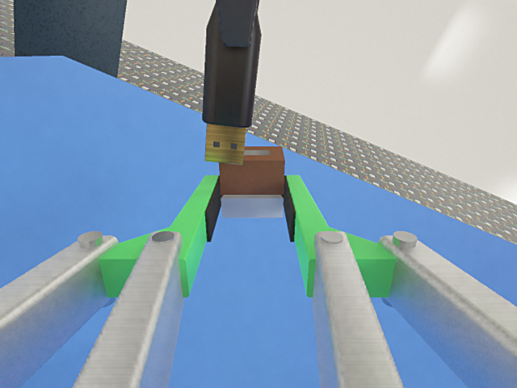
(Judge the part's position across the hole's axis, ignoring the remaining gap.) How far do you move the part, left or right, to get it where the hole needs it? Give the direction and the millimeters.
9.6 mm right
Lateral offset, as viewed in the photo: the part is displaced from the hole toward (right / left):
Left
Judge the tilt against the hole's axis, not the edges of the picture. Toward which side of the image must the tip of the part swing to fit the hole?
Right
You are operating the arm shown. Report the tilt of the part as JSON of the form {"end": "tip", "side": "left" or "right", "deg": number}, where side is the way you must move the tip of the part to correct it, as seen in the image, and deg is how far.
{"end": "tip", "side": "right", "deg": 7}
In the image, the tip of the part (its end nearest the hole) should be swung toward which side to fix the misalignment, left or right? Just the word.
right
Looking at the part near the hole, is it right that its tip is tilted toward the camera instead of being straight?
Yes
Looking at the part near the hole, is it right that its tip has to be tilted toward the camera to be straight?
No
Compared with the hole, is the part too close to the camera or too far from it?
Too close
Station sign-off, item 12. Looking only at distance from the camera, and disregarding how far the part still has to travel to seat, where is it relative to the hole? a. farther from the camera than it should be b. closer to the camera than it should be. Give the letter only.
b
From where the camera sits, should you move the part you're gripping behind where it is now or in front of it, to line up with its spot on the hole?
Behind
